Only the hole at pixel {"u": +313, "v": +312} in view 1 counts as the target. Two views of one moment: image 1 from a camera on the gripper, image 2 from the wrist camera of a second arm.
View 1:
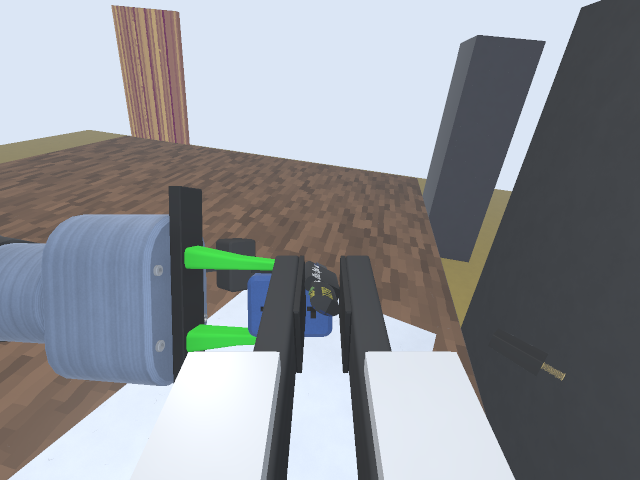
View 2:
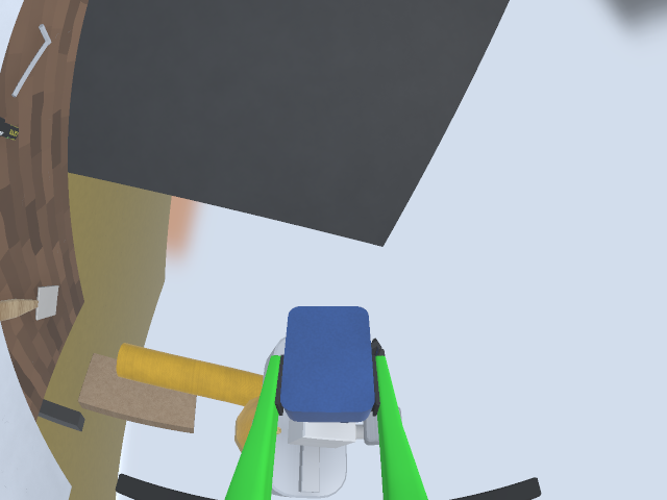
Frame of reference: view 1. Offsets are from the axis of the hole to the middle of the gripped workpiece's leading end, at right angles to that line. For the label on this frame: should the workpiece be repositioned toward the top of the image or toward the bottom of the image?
Bottom
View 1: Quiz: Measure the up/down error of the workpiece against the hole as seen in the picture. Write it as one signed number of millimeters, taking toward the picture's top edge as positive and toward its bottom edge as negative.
+20.0 mm
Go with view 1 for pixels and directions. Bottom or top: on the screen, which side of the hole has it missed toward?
top
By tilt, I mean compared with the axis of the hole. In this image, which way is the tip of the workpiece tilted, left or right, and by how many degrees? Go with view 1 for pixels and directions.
Left, 1.8 degrees
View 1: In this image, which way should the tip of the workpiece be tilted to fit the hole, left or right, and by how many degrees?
Right, 1.8 degrees
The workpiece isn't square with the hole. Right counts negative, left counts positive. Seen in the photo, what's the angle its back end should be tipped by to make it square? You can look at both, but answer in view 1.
1.8°
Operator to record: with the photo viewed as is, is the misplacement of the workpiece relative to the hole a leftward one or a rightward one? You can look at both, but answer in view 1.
Rightward
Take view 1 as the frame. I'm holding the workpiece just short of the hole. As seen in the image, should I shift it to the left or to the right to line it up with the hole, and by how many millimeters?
To the left, 2.6 mm
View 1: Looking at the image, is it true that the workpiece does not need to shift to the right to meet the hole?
Yes
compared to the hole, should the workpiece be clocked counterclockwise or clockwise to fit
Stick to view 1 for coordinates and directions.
counterclockwise
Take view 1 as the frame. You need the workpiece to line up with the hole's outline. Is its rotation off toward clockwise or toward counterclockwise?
It's off toward clockwise.
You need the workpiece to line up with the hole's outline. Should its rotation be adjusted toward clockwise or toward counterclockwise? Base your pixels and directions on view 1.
It should be adjusted toward counterclockwise.
